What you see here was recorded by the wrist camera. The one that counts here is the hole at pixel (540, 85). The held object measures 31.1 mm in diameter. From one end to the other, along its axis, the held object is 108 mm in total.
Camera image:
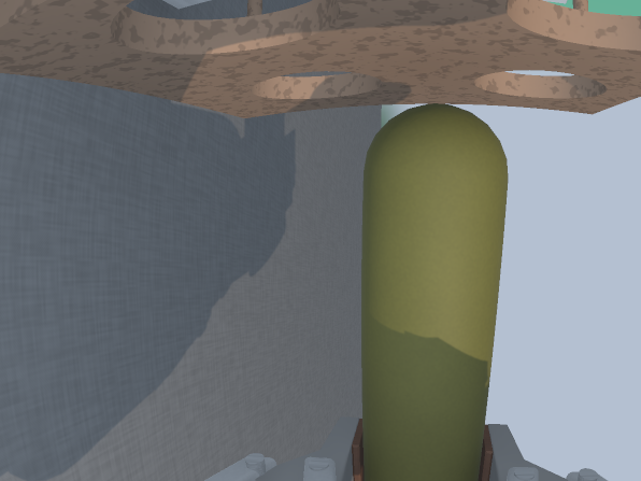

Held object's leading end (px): [439, 105]
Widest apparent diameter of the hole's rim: 133 px
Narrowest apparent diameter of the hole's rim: 27 px
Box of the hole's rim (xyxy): [474, 70, 606, 98]
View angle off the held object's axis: 80°
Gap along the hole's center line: 1.0 cm
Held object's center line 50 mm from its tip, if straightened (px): [438, 324]

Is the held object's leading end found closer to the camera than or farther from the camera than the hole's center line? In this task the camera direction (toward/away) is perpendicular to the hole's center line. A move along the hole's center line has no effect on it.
Closer

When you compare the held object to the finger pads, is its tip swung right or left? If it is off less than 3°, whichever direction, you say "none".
none

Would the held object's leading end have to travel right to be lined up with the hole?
Yes

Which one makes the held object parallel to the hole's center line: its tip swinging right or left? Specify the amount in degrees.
Left, 3°

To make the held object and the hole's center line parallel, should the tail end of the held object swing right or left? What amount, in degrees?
Right, 3°
